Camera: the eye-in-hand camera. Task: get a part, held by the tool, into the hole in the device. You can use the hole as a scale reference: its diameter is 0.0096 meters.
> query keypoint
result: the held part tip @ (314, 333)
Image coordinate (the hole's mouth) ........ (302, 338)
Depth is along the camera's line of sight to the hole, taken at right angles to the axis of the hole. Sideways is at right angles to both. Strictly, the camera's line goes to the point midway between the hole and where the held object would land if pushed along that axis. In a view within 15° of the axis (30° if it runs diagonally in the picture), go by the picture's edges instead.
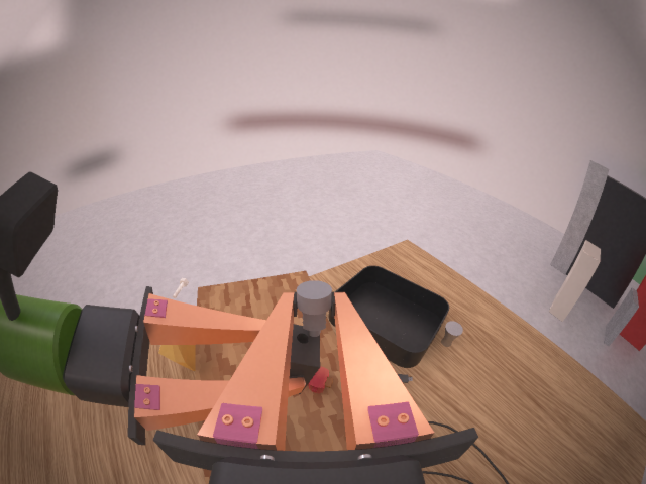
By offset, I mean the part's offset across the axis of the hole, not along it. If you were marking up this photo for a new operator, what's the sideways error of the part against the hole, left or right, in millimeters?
Right, 5.9 mm
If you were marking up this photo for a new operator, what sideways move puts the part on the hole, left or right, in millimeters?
Left, 5.9 mm
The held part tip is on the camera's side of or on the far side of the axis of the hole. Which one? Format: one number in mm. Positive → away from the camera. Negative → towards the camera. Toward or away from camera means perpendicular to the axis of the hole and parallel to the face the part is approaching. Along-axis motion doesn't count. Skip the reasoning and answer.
8.6
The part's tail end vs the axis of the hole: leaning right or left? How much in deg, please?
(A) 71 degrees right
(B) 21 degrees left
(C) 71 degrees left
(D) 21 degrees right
B
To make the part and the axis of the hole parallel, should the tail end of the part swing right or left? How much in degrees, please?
21 degrees right
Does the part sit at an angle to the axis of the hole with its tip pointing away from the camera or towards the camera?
Towards
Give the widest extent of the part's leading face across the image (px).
11
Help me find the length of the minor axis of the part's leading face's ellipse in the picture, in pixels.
7
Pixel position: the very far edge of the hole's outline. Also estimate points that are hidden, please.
(305, 334)
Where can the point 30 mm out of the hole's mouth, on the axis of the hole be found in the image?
(315, 314)
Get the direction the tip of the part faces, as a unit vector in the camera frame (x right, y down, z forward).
[-0.01, 0.93, 0.37]
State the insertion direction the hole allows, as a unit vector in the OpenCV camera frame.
[-0.34, 0.79, 0.51]
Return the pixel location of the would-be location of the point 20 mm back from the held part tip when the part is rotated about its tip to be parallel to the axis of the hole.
(323, 317)
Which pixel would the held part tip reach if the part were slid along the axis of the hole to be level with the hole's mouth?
(313, 334)
